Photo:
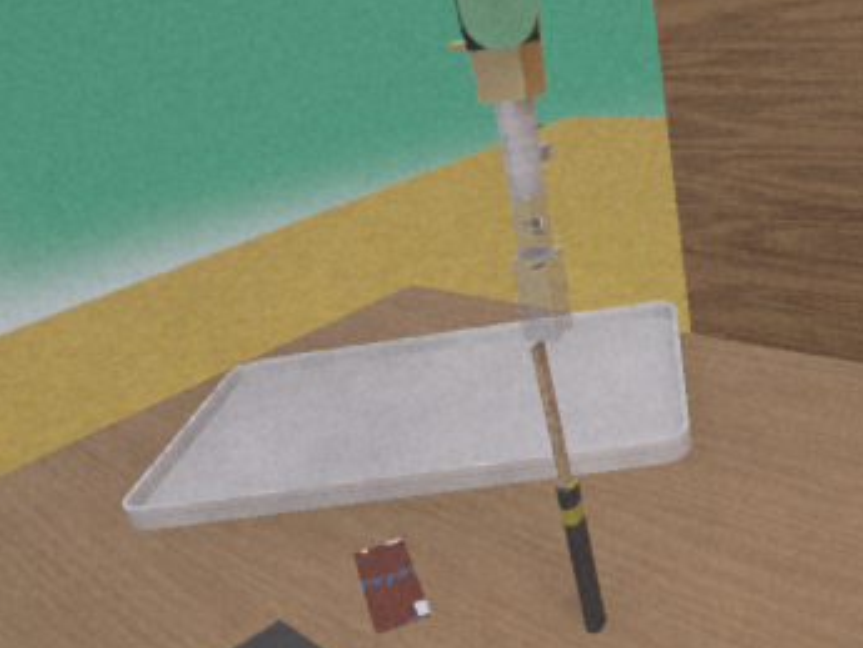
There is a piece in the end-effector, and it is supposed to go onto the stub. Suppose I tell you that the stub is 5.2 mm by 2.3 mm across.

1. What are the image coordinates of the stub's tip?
[537, 345]
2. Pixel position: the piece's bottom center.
[549, 334]
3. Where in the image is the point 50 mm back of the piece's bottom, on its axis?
[519, 138]
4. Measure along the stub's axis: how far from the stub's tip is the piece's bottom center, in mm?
2 mm
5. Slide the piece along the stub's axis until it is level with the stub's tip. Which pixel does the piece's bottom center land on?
[550, 341]
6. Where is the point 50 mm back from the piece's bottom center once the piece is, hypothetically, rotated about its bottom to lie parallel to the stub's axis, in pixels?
[510, 143]
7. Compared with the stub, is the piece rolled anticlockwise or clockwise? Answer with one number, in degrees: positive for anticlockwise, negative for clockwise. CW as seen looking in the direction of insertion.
+2
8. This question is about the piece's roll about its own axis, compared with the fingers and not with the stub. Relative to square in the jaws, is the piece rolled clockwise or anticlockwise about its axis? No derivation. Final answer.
clockwise
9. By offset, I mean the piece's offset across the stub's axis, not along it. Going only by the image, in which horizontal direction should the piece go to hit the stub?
Leftward
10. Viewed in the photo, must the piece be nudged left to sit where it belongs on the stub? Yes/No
Yes
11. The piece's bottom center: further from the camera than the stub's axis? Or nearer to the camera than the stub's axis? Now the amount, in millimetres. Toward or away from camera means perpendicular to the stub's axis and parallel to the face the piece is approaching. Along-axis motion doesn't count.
further, 1 mm
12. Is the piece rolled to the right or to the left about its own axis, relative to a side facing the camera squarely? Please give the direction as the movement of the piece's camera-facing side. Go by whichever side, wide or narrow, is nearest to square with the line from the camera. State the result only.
left
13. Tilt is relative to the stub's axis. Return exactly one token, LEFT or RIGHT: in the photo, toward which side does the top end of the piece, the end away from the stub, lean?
RIGHT
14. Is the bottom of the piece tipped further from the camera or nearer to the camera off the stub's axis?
nearer
